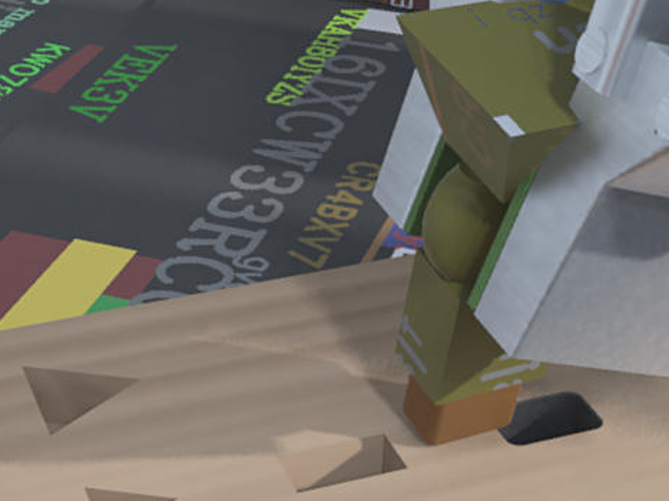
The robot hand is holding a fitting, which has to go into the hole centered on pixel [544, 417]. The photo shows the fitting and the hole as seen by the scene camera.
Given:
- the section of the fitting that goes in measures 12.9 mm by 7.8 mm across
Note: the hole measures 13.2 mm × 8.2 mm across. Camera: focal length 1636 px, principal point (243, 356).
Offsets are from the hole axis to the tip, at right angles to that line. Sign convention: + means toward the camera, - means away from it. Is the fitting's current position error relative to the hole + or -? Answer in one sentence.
The error is +.
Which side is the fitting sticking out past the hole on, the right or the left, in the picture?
left
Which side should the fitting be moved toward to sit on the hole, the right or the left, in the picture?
right
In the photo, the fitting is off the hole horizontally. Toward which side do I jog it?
The right side
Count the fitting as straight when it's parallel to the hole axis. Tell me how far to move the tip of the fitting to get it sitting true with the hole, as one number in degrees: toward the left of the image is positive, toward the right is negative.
-7°
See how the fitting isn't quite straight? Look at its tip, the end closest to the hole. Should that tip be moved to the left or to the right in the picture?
Right
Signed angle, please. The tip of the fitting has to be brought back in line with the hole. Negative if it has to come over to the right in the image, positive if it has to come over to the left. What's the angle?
-7°
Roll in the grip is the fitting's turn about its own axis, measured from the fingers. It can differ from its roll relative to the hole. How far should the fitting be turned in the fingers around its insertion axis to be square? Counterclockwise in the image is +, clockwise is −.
-6°
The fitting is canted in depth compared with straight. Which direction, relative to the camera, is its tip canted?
Away from the camera
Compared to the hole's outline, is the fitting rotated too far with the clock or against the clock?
against
